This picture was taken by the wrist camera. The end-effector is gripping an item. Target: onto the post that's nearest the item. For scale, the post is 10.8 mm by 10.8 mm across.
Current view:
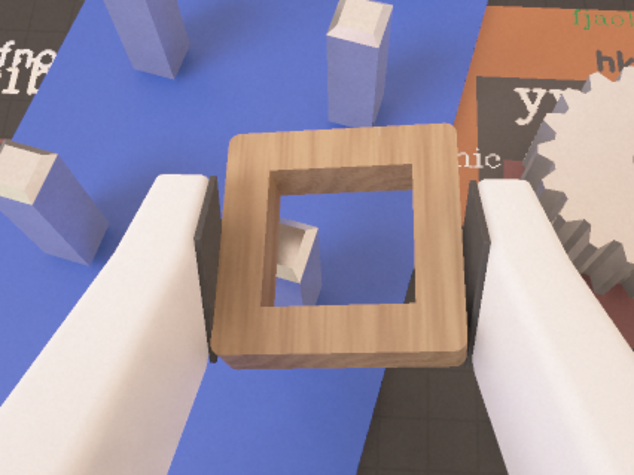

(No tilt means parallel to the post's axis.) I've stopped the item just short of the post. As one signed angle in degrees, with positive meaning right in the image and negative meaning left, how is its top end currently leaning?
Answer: -7.4°
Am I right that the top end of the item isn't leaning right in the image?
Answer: Yes
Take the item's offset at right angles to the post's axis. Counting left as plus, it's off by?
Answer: -10.9 mm
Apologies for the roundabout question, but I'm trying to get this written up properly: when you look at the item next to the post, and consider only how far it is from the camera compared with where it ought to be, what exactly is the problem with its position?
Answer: It's too close to the camera
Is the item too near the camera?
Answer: Yes
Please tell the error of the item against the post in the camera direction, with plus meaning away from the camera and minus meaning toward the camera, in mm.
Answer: -6.9 mm
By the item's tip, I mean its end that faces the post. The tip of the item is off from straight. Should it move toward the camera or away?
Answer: away
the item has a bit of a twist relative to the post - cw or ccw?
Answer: ccw
